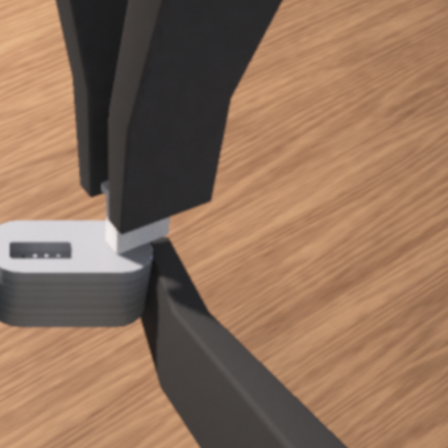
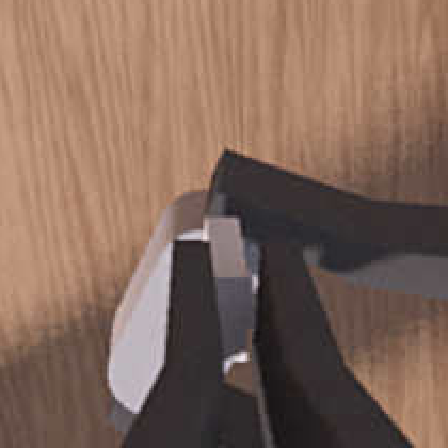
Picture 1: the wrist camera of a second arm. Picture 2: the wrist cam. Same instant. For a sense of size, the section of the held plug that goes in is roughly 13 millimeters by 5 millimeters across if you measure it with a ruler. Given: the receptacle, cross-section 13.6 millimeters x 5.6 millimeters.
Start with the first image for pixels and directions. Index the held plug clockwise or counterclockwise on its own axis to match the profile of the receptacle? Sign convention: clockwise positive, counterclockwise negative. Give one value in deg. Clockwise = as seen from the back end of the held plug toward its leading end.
+22
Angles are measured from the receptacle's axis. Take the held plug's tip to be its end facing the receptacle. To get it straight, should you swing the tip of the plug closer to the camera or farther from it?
closer
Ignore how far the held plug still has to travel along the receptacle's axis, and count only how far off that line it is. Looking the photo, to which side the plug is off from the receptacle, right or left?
Right
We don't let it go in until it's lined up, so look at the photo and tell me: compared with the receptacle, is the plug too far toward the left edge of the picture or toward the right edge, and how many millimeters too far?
Toward the right edge, 20.2 mm
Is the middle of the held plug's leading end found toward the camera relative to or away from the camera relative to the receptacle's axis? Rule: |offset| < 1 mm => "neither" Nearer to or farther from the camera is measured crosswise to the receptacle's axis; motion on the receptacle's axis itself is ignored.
Away
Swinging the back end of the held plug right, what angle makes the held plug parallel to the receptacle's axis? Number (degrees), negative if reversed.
+5
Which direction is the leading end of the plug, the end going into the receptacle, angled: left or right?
right
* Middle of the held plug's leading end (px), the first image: [137, 237]
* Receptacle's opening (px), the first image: [41, 250]
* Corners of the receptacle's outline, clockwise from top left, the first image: [9, 241], [71, 241], [74, 258], [9, 258]
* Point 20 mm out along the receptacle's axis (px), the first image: [44, 172]
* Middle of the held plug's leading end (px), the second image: [219, 252]
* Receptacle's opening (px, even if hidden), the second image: [182, 364]
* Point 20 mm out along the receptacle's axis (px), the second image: [182, 439]
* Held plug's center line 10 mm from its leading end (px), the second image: [225, 291]
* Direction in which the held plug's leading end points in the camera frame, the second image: [0.04, -0.46, 0.88]
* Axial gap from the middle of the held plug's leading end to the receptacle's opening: 1.1 mm
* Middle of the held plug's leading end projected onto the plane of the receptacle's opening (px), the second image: [219, 249]
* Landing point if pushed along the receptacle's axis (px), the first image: [136, 241]
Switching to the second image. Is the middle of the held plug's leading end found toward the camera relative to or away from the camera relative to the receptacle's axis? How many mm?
Toward, 20.3 mm
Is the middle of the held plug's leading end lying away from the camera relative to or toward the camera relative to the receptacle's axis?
Toward
